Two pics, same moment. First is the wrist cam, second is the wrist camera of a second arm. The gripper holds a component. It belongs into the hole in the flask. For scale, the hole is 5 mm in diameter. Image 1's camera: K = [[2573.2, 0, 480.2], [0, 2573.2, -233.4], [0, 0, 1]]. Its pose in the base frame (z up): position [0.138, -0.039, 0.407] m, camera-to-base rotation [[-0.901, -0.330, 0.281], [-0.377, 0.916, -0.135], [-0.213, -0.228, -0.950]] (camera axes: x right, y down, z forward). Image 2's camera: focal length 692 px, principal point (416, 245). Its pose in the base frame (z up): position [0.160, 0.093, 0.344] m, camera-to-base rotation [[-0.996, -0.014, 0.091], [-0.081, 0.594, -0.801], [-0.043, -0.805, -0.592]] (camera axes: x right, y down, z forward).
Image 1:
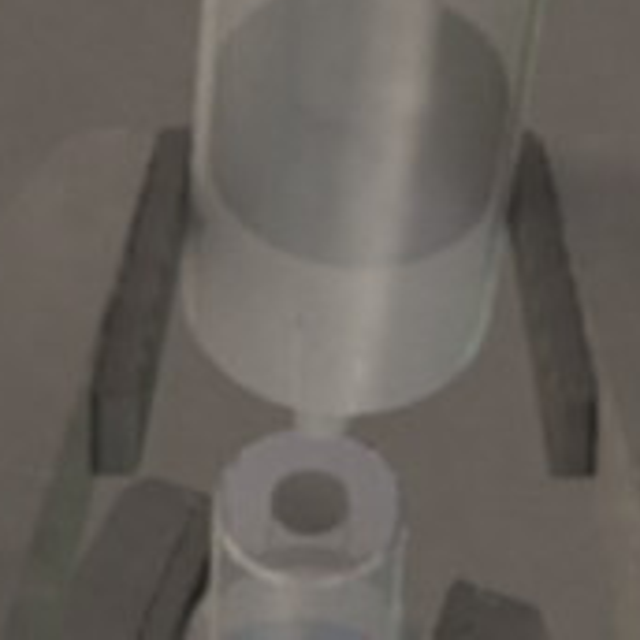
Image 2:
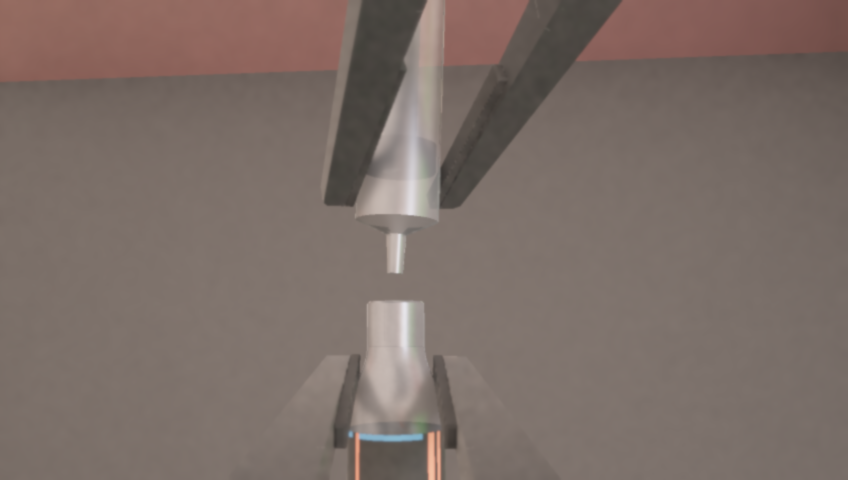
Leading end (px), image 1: (321, 417)
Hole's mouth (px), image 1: (310, 502)
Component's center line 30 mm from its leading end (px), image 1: (366, 52)
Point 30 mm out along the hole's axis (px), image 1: (330, 149)
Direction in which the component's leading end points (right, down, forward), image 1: [-0.12, 0.80, 0.59]
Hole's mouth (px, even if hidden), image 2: (395, 301)
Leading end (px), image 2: (394, 273)
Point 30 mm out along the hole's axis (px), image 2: (395, 160)
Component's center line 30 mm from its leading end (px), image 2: (400, 135)
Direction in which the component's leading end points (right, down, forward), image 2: [-0.03, 0.99, -0.13]
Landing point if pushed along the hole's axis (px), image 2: (395, 302)
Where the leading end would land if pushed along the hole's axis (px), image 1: (317, 481)

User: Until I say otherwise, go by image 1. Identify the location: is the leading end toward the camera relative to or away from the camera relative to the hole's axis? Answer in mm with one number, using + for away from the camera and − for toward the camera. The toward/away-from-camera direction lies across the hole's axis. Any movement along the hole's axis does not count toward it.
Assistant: 1.6

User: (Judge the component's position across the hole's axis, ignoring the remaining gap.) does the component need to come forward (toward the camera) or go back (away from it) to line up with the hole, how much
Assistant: forward, 1.6 mm

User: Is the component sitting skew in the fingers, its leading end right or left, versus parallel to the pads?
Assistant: Left

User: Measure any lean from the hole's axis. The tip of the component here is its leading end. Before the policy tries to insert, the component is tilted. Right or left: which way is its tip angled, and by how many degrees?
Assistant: Left, 2.4 degrees

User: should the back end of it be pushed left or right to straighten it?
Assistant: left

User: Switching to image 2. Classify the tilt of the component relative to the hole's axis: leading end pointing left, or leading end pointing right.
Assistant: Left

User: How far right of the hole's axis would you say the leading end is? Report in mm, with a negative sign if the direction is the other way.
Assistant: -0.1
